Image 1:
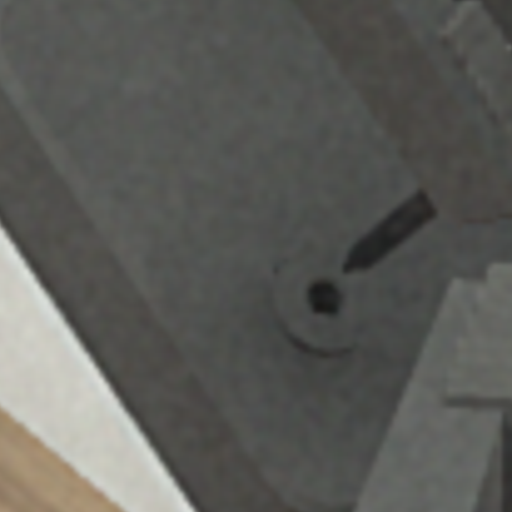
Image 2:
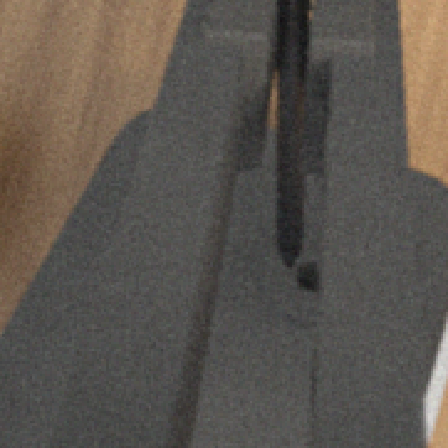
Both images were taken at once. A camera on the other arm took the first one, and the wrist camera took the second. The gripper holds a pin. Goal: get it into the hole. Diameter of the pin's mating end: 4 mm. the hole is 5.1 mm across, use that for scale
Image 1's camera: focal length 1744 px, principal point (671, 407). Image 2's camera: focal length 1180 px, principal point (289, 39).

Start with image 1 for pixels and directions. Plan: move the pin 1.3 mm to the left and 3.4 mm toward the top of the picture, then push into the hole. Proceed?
No. That move goes the wrong way. Shift the pin 1.3 mm to the left and 3.4 mm toward the bottom of the picture. Then guide it straight in.
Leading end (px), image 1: (344, 270)
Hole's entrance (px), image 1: (327, 297)
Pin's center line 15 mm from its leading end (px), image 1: (391, 232)
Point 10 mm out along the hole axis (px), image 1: (356, 274)
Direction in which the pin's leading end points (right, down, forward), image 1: [-0.56, 0.27, 0.78]
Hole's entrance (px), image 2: (313, 273)
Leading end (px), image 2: (289, 268)
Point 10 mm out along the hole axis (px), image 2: (316, 235)
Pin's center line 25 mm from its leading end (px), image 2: (291, 164)
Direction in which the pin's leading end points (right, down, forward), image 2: [-0.01, 0.69, 0.72]
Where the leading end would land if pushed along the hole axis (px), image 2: (288, 277)
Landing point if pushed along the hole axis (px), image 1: (337, 276)
